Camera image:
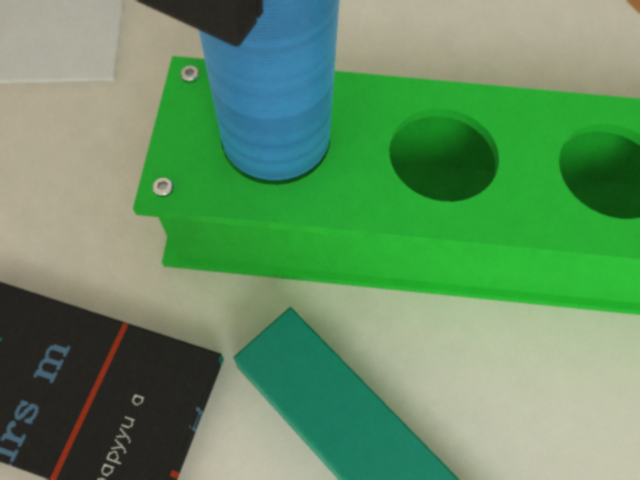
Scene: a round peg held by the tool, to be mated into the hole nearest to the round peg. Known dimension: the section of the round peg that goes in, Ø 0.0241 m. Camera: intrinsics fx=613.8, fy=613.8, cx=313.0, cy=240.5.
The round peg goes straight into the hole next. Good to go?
Yes. It's lined up and straight, so slide it straight in.
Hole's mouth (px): (275, 137)
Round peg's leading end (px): (275, 133)
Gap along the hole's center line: 1.5 mm
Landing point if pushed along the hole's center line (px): (276, 137)
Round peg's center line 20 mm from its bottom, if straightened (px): (271, 72)
